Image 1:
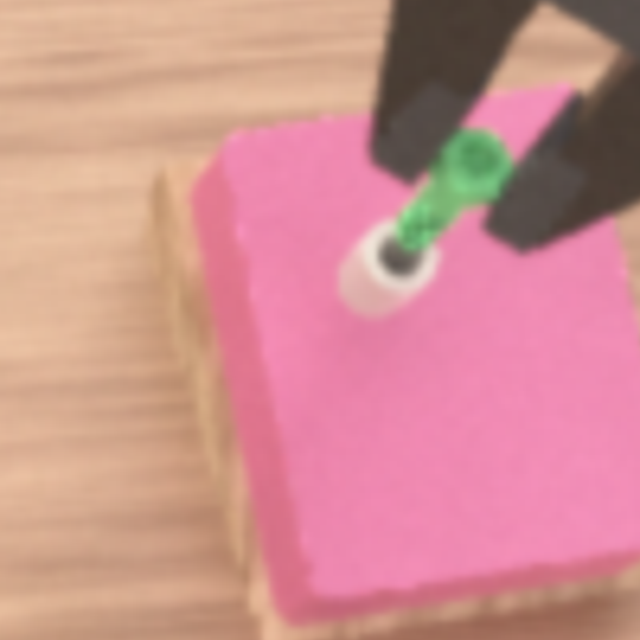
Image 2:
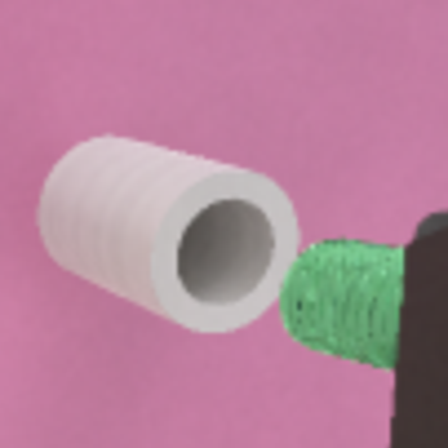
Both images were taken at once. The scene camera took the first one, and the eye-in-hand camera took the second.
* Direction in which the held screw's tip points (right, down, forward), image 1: [-0.17, 0.34, 0.92]
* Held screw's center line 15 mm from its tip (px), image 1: (448, 193)
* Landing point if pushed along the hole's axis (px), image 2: (211, 251)
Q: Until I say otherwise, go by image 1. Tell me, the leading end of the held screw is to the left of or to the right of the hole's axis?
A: Left
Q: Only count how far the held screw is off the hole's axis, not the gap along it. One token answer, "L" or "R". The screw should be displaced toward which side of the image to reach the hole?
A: R
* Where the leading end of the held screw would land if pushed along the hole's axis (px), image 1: (395, 251)
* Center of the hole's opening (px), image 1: (401, 254)
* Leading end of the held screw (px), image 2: (326, 294)
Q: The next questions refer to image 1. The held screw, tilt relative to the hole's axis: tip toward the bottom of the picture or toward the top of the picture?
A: Down
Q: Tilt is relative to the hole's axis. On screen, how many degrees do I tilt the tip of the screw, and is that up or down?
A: 4.8°, up
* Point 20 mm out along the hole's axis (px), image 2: (446, 334)
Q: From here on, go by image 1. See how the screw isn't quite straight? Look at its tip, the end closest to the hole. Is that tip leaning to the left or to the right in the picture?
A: Left
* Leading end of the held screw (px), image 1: (416, 230)
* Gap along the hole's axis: 11.7 mm
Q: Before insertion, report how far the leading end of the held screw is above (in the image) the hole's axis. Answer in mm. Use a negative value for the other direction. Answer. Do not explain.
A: 0.5
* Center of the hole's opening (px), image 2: (225, 253)
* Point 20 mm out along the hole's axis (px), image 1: (437, 218)
